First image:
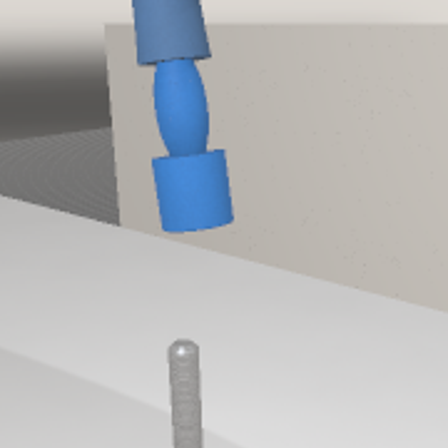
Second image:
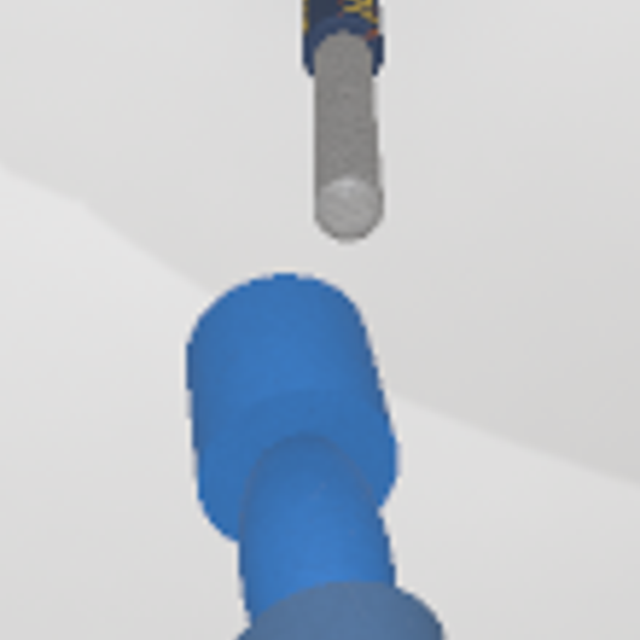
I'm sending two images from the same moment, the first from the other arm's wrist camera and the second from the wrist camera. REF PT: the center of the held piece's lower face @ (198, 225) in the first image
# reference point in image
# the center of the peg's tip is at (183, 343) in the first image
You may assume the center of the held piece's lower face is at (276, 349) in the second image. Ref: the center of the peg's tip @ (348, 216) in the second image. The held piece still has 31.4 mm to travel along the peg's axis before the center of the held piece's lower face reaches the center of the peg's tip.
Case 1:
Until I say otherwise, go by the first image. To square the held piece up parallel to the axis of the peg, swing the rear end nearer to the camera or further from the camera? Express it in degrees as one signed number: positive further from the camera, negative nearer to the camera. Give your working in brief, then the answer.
If it were straight, the held piece would be seen about 75° from end-on
It's seen about 82° from end-on
Its rear end leans 82 - 75 = 7° further from the camera, so its leading end points nearer to the camera
Final answer: -7
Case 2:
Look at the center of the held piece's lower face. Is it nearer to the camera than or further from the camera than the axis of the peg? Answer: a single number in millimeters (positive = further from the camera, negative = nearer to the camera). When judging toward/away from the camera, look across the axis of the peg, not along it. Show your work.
The first image: leading end at (198, 225), peg at (183, 343)
The second image: leading end at (276, 349), peg at (348, 216)
Let g be the gap along the axis, d the offset away from the first image's camera, and s the offset to the right in the first image
s ≈ 4.8 mm
In the first image it looks 26.0 mm out along the axis: 0.91 g + 0.4 d - 0.01 s = 26.0
In the second image it looks 11.2 mm out along the axis: 0.48 g + 0.82 d + 0.3 s = 11.2
Solving: g = 31.5 mm, d = -6.5 mm
Final answer: -6.5
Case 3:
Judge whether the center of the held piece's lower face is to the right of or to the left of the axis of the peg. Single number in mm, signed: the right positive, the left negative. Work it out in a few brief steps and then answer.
Leading end at (198, 225), peg at (183, 343)
Gap along the axis ≈ 31.4 mm
Pushed straight on, it lands at (203, 353)
Its miss has a component of 19.8 px to the right
Scale that way ≈ 4.12 px/mm
Offset = 19.8 / 4.12 = 4.8 mm
Final answer: 4.8
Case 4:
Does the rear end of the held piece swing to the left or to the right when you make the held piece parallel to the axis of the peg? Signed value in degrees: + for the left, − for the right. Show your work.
Leading end at (198, 225)
30 mm back along its center line: (178, 84)
If it were straight, that would be at (192, 84)
The difference has a component of 14.5 px to the left
At about 4.8 px/mm, that's 14.5 / 4.8 = 3.0 mm
Its rear end leans asin(3.0 / 30) = 6° that way, so its leading end points to the right
Final answer: -6
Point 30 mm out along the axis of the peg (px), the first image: (177, 224)
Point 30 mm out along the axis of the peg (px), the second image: (355, 381)
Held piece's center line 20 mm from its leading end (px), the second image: (306, 514)
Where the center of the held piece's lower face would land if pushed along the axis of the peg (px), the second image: (284, 180)
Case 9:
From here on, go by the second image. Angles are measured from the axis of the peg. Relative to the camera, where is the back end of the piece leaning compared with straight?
Away from the camera
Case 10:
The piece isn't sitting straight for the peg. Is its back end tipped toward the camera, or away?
Away
